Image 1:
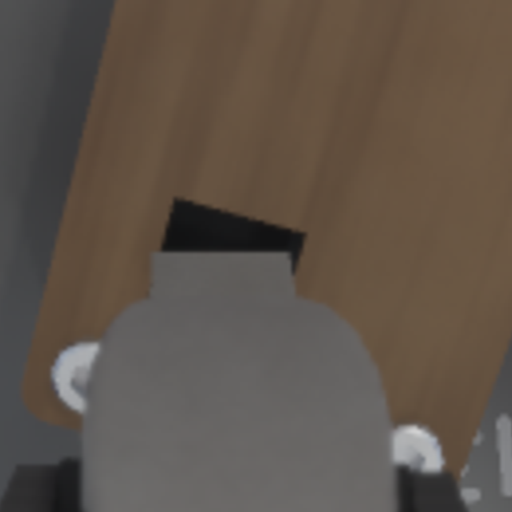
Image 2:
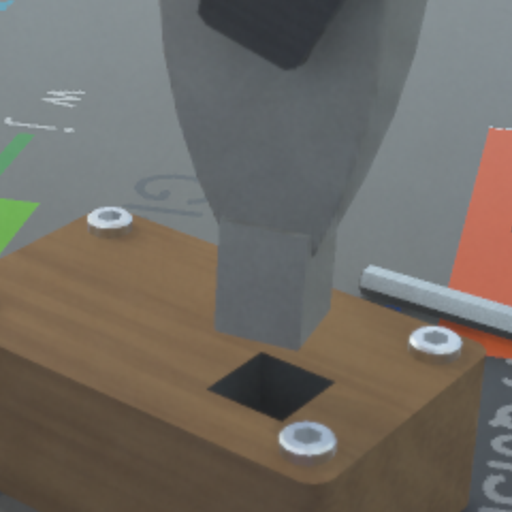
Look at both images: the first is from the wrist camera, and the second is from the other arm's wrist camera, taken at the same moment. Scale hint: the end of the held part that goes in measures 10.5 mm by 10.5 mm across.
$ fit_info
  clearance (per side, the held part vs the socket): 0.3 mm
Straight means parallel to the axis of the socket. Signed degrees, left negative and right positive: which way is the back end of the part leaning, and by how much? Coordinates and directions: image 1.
+2°

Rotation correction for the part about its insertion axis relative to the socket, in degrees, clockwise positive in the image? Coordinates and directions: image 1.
+15

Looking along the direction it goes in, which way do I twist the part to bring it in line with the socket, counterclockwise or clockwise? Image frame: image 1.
Twist it 15° clockwise.

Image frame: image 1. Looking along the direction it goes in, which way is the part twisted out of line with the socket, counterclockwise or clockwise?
It's twisted 15° counterclockwise out of line.
